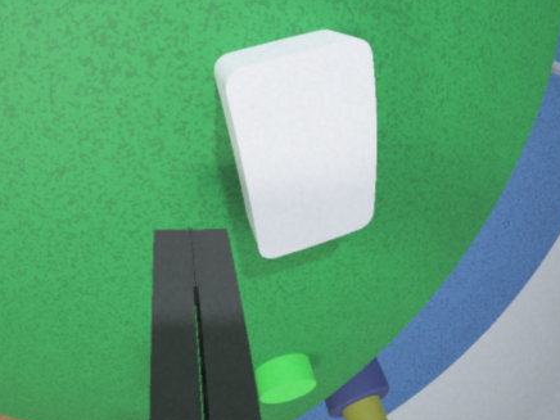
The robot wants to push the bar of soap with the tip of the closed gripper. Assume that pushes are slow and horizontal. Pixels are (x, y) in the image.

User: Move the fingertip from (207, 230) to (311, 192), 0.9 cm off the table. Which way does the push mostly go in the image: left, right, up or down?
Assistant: right

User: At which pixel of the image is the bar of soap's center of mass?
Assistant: (303, 148)

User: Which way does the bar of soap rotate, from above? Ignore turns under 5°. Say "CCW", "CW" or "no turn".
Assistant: CCW
